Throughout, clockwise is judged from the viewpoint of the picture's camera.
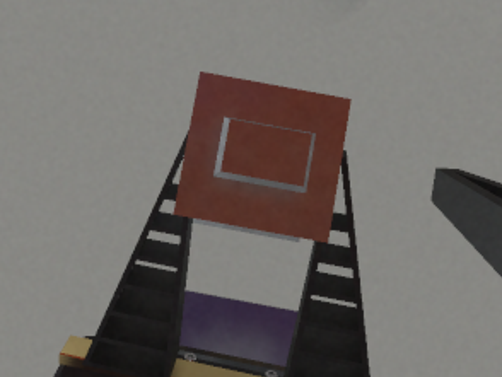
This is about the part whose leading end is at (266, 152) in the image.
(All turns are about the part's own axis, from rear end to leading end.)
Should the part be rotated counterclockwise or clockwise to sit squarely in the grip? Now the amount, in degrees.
0 degrees

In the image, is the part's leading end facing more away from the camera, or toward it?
Toward
